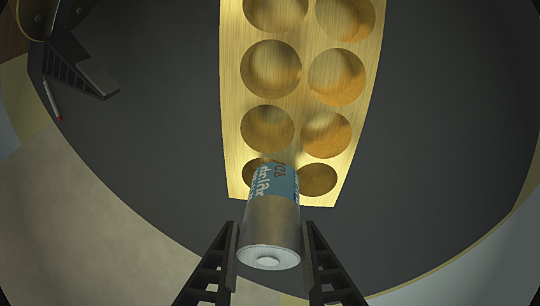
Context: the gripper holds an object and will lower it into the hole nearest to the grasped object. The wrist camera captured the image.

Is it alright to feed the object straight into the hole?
Not yet. Move the object 8.2 mm to the left and 1.4 mm nearer to the camera. Then push it straight in.
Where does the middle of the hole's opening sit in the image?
(264, 176)
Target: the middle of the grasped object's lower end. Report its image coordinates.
(275, 179)
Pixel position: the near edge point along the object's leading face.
(278, 161)
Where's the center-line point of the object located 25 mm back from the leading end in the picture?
(273, 206)
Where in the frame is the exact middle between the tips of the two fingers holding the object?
(269, 229)
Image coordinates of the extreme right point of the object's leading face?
(298, 182)
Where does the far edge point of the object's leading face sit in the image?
(273, 195)
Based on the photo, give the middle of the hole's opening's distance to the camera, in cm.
13.5 cm
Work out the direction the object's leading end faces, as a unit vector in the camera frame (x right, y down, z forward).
[0.08, -0.55, 0.83]
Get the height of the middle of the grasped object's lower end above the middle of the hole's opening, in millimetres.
0.4
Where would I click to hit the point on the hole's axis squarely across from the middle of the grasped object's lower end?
(264, 177)
